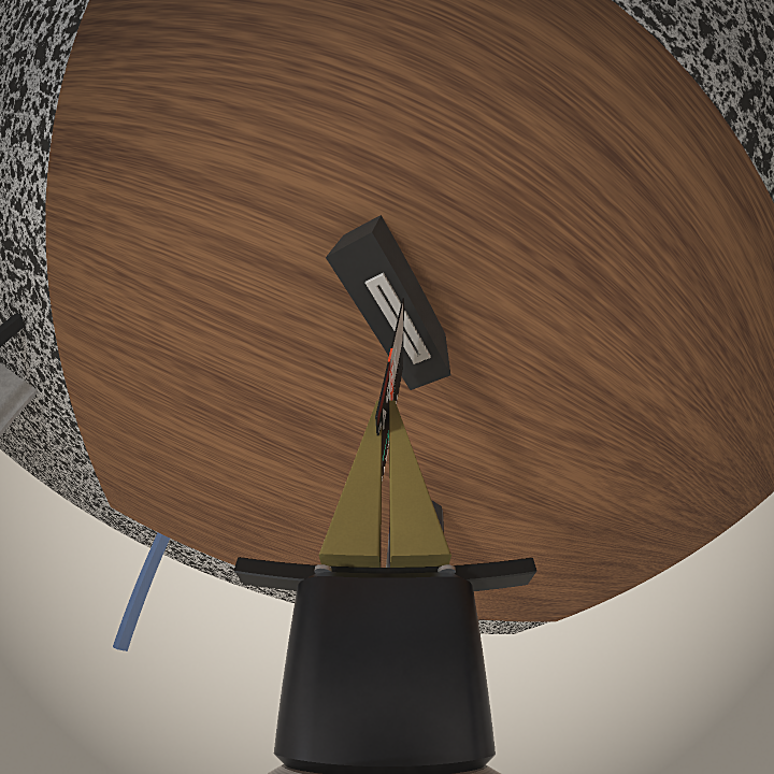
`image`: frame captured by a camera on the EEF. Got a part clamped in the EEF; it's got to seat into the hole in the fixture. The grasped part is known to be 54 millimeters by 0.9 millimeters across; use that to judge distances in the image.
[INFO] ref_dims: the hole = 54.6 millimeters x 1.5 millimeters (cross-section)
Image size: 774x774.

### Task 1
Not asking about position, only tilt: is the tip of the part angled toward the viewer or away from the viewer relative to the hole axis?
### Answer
toward
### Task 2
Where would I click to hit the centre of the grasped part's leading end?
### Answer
(403,335)
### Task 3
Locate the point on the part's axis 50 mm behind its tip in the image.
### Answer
(391,395)
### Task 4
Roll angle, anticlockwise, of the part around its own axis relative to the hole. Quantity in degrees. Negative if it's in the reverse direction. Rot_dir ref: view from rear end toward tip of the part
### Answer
-28
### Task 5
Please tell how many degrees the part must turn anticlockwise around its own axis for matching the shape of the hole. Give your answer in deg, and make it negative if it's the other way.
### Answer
+28
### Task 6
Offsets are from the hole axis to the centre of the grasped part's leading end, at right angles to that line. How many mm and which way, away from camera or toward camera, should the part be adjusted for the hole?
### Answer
4 mm toward the camera.
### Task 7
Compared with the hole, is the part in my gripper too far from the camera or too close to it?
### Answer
It's too far from the camera.
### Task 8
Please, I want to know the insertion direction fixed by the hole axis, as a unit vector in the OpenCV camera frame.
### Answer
[0.07, -0.62, 0.78]
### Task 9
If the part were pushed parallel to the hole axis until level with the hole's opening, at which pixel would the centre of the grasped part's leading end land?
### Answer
(403,328)
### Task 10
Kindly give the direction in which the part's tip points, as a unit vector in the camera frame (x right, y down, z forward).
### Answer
[0.15, -0.72, 0.68]
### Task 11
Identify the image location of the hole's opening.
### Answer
(399,322)
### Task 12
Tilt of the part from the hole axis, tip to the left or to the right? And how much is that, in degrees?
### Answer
right, 4°
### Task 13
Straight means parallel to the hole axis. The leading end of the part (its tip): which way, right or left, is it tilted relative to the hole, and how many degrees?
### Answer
Right, 4°
